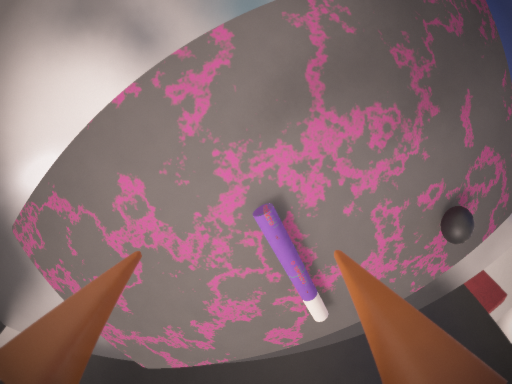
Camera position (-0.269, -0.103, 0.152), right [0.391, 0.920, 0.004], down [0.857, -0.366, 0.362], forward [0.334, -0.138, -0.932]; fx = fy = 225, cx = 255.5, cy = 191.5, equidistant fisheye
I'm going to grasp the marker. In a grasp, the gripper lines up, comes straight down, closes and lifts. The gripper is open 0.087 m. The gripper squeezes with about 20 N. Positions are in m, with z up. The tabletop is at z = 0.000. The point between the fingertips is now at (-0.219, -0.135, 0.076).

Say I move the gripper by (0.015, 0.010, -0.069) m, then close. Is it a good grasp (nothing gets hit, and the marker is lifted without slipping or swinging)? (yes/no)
no

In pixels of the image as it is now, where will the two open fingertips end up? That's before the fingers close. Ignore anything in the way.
(203, 209) and (323, 206)
